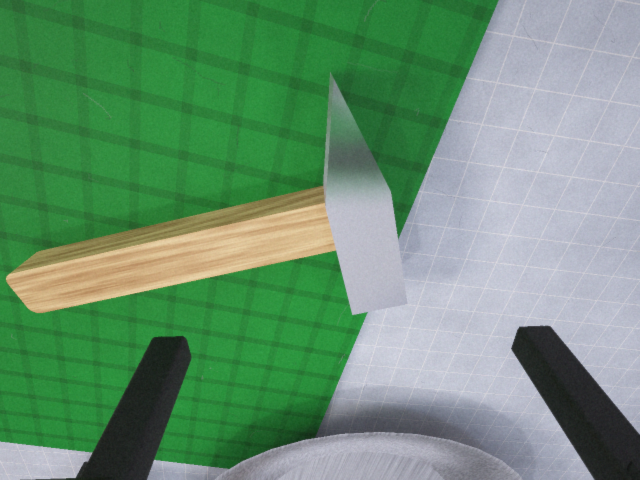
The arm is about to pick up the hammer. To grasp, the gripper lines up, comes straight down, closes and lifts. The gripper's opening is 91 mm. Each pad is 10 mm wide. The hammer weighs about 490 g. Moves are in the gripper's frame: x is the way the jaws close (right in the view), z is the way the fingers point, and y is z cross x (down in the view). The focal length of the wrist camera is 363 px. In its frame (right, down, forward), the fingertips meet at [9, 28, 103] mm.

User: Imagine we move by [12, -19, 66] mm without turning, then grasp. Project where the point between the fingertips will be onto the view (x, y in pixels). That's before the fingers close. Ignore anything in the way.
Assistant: [366, 188]

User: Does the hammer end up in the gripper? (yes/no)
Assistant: yes

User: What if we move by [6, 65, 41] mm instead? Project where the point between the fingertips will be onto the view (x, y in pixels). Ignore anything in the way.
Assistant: [352, 377]

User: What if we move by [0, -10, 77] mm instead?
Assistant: [335, 199]
